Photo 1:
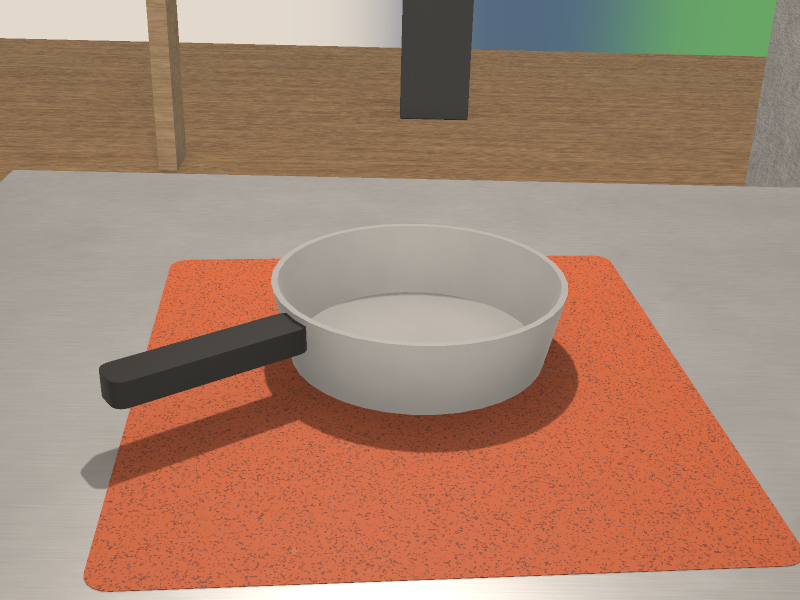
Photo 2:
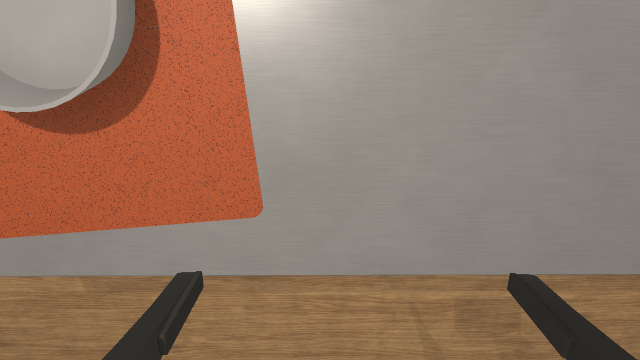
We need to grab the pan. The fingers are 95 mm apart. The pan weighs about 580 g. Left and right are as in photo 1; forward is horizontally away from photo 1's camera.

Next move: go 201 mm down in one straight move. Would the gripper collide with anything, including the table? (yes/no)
no
